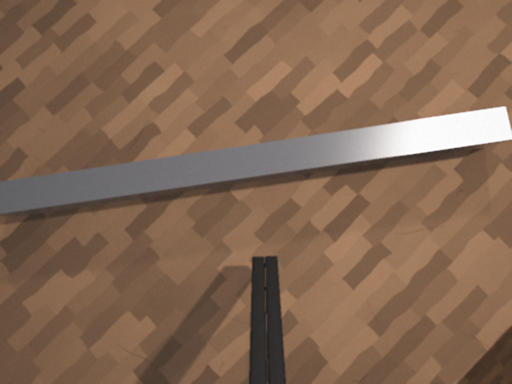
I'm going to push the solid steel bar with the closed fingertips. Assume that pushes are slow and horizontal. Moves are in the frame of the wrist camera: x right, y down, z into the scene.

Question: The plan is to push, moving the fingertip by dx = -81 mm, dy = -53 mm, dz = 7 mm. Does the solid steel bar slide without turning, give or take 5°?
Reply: No.
